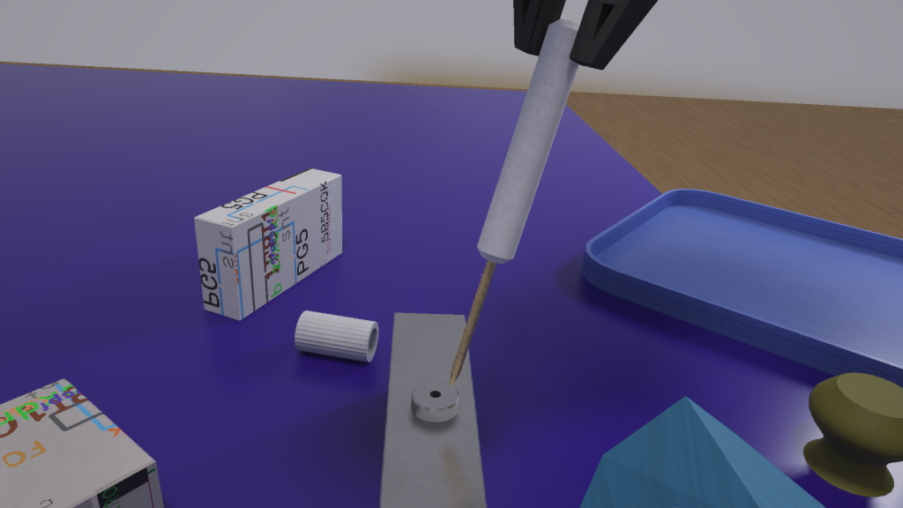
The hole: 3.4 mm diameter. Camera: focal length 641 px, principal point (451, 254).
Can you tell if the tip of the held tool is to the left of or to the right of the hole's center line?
Right

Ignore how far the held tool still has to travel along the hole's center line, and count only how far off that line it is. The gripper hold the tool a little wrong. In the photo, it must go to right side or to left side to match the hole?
Left side

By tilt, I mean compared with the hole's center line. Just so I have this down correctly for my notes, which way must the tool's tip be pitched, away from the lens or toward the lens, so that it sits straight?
Away

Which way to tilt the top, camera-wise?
Toward the camera.

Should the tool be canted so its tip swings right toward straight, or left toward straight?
Right

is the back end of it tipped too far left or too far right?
right

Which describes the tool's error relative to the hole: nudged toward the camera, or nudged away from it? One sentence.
It's nudged toward the camera.

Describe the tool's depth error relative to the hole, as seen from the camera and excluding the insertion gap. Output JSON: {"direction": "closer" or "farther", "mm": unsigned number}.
{"direction": "closer", "mm": 4.4}
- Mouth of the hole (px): (435, 394)
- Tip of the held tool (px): (450, 385)
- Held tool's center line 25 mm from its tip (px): (477, 305)
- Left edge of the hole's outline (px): (429, 393)
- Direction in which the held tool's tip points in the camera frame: [-0.30, 0.93, 0.21]
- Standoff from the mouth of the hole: 6.7 mm
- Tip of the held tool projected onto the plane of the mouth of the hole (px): (449, 404)
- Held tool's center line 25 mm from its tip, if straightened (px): (456, 309)
